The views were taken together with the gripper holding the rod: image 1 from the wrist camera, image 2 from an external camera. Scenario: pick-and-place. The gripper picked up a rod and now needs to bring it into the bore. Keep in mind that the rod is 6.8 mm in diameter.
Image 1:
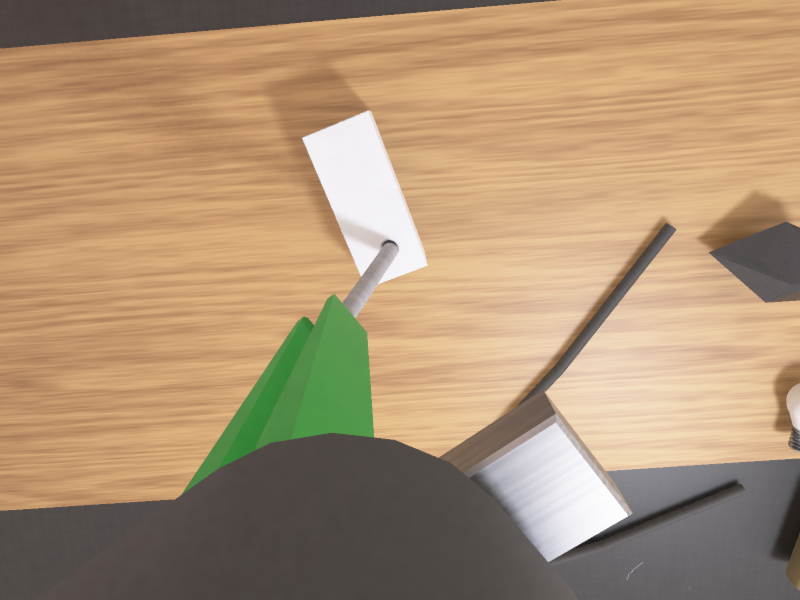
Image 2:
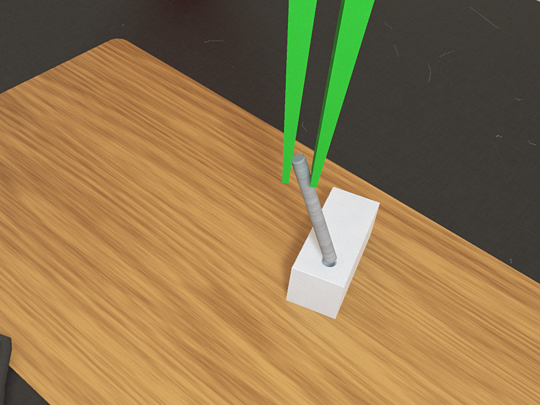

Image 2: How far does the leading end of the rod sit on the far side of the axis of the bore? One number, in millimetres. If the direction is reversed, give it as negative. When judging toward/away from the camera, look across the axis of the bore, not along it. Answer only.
-0.3

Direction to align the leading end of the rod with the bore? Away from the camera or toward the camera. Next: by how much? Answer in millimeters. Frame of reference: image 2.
Away, 0.3 mm

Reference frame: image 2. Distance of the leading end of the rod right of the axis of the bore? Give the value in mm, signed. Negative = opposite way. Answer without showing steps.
0.6

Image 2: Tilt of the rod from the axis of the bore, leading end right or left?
Right

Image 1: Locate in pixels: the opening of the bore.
x=389, y=248

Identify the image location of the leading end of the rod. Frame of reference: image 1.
x=390, y=249

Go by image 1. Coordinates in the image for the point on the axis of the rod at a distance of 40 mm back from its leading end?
x=358, y=297

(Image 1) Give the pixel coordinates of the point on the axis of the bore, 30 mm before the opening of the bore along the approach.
x=388, y=266

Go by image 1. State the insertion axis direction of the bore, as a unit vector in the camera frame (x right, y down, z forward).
[0.00, -0.31, 0.95]

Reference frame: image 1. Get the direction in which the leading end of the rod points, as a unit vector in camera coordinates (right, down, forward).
[0.28, -0.50, 0.82]

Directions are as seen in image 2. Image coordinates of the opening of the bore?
x=329, y=260

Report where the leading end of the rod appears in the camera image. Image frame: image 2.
x=330, y=259

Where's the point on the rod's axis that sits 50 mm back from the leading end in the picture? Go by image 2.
x=308, y=190

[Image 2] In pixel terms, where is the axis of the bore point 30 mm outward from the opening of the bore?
x=338, y=221

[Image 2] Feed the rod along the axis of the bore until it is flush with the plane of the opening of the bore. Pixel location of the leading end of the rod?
x=330, y=261

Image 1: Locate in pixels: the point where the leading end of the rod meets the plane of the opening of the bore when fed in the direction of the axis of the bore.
x=390, y=248

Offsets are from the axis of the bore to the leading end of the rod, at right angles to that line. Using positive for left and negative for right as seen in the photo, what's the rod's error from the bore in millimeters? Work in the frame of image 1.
-0.7 mm

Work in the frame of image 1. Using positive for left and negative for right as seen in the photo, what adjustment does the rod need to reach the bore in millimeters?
+0.7 mm
